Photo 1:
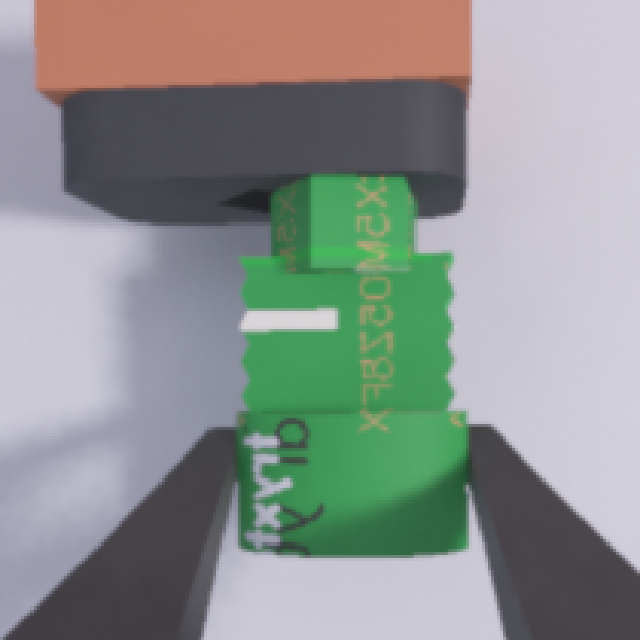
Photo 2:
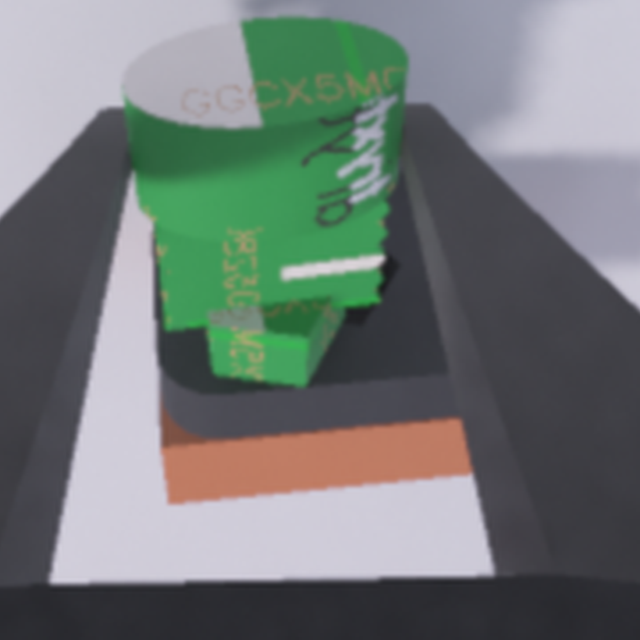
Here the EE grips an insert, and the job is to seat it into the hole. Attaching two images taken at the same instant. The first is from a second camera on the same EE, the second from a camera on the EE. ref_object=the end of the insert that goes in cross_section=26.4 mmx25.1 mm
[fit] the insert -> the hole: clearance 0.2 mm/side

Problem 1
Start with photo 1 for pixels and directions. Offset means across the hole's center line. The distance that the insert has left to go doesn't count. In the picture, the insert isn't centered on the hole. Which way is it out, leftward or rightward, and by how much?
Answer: Rightward, 11.0 mm
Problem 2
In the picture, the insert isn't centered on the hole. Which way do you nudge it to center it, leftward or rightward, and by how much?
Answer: Leftward, 11.0 mm
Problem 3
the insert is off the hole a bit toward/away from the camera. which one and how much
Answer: toward, 13.9 mm
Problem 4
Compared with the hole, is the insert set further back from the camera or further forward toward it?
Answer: Further forward
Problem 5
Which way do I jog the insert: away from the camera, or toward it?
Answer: away
